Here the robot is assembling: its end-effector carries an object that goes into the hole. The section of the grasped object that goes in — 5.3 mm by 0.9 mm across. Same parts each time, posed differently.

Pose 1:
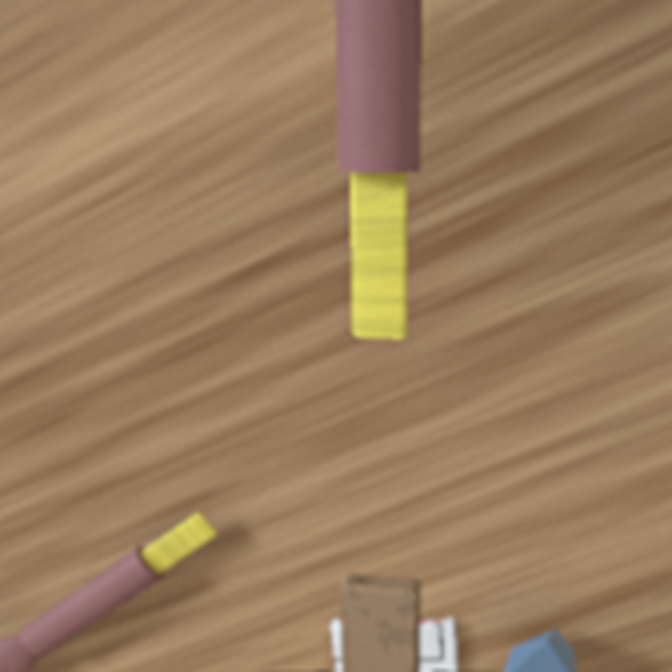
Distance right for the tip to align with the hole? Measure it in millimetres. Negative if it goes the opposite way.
0.0
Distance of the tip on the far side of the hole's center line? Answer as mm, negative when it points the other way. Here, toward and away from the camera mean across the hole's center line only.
0.0
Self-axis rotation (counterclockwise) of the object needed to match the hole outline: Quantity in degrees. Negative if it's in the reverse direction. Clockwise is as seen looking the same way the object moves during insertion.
0
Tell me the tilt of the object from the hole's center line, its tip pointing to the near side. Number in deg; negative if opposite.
0

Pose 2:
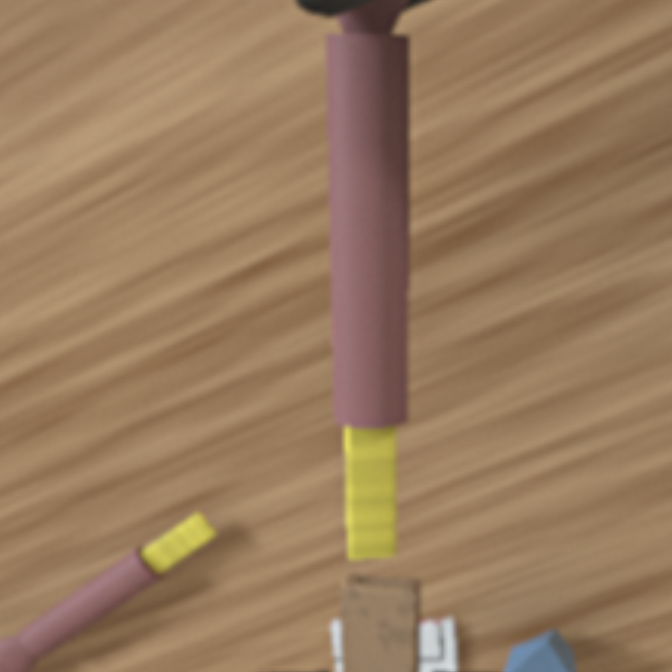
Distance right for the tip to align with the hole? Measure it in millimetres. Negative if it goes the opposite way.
0.9
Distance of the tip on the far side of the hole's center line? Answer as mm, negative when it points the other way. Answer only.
-0.7
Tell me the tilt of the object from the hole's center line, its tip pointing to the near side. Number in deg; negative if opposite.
0

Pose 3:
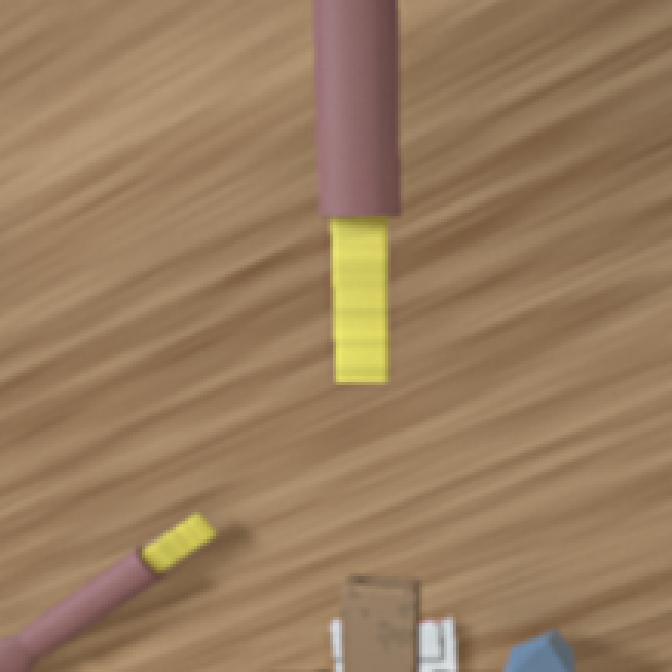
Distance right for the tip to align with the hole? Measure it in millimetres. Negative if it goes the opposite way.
1.7
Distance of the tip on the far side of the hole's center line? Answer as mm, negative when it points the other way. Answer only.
-3.2
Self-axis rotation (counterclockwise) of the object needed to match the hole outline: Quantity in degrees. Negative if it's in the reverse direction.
0
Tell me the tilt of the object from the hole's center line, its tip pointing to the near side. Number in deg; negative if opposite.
8

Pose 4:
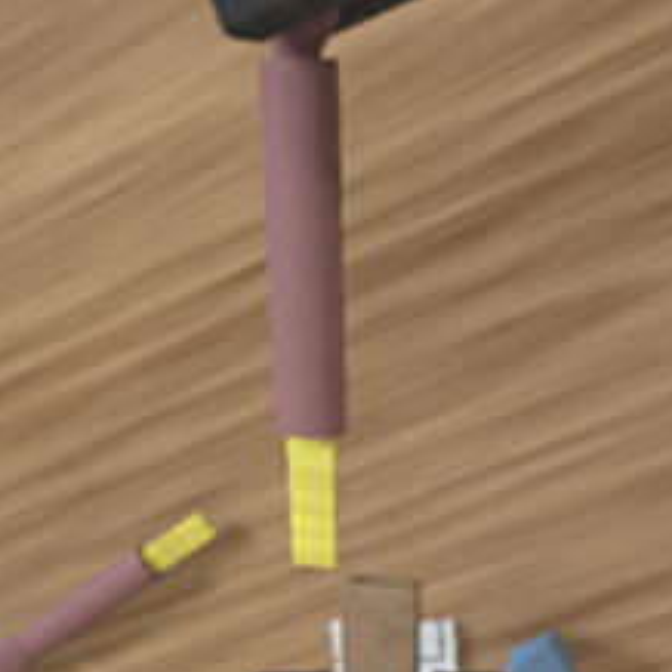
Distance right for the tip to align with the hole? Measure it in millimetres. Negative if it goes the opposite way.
7.0
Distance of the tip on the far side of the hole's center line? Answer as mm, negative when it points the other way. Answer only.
1.8
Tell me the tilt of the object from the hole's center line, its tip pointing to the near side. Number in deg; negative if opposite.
0

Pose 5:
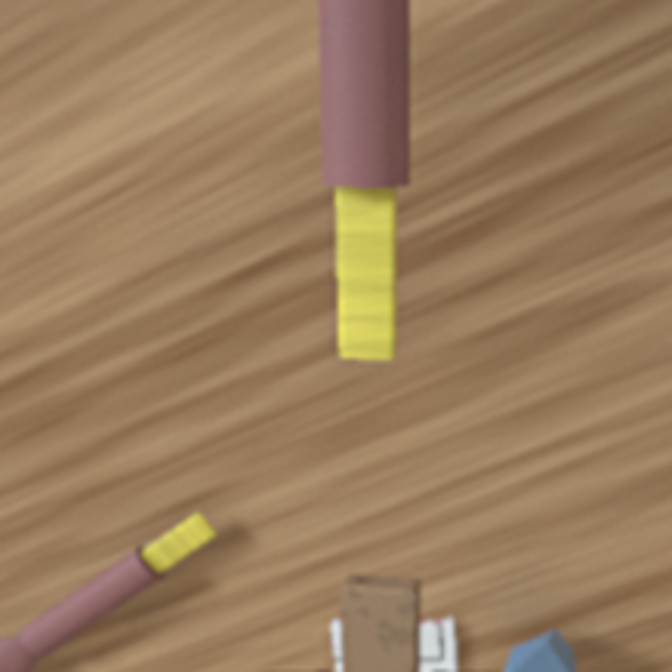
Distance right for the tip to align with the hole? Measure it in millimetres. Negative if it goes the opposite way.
1.2
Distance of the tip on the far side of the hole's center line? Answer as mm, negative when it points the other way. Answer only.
-5.8
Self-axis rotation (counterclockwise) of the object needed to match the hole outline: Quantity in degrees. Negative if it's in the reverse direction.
0
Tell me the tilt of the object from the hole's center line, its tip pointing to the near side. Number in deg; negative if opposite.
0

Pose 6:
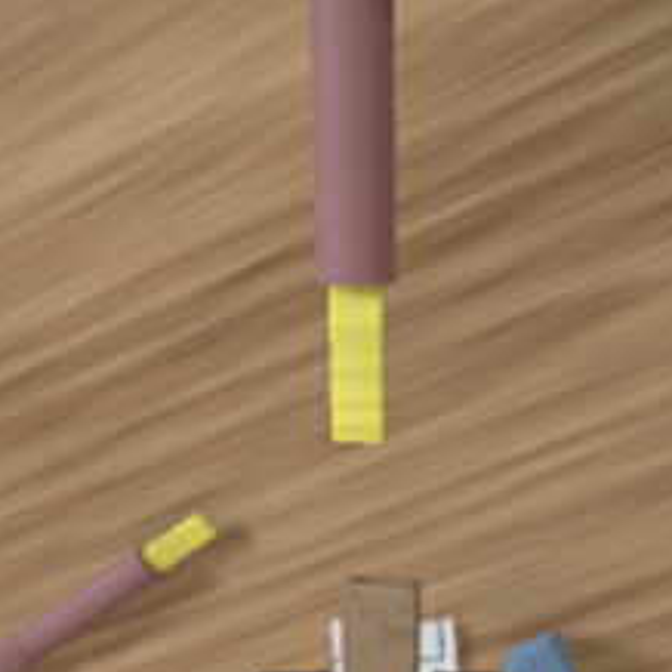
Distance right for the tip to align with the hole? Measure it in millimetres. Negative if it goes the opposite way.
2.2
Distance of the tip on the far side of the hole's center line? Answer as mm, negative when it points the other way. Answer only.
-3.0
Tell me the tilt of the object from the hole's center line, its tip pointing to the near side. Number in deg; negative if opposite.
5

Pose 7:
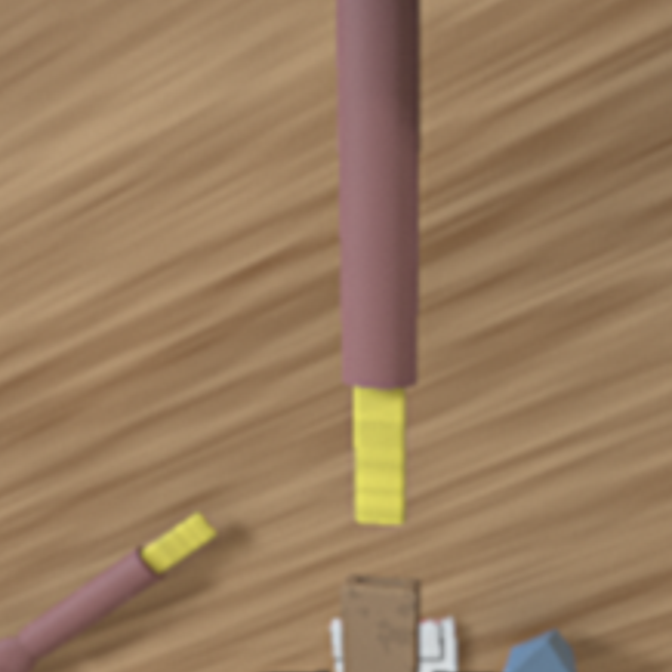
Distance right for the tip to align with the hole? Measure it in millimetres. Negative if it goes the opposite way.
0.0
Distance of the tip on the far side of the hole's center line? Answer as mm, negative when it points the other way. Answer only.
0.0
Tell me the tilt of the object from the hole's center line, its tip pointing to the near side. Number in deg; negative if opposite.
0

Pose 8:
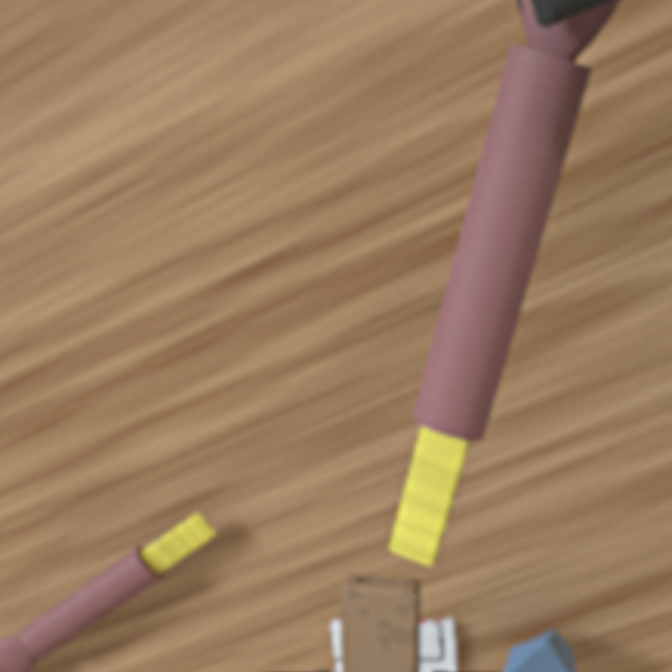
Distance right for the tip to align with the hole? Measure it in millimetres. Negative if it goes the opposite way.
-3.4
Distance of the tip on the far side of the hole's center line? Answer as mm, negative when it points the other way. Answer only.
-0.8
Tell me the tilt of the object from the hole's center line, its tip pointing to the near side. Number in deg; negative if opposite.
-2
